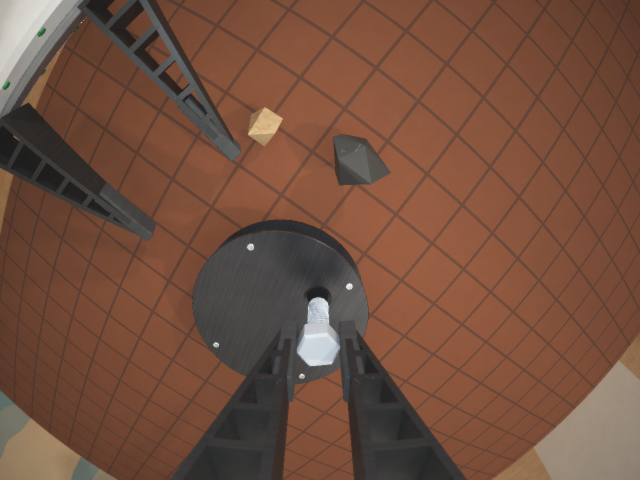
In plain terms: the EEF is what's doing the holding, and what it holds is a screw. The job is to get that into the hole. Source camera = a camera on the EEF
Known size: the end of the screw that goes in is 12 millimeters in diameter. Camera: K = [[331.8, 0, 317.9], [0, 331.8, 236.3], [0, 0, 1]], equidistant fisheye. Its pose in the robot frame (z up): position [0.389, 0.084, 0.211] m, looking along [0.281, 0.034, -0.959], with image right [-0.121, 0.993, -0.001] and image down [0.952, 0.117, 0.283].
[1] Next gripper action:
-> It's lined up and straight, so guide it straight in.

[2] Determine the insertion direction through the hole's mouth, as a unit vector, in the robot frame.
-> [0.00, 0.00, -1.00]

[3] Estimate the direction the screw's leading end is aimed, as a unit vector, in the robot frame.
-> [0.00, 0.00, -1.00]

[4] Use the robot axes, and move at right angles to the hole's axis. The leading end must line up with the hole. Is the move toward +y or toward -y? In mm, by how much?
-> -y, 0.4 mm

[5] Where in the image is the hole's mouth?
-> (317, 298)

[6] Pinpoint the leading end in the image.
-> (318, 305)

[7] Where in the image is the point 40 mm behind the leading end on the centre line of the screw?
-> (318, 344)

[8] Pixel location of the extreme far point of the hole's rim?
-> (317, 307)

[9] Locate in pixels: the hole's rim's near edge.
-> (317, 288)

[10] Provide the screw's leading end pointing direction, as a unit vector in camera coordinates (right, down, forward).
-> [0.00, -0.28, 0.96]

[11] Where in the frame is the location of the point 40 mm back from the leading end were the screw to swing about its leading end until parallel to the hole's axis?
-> (318, 344)

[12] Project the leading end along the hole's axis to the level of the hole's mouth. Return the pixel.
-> (318, 298)
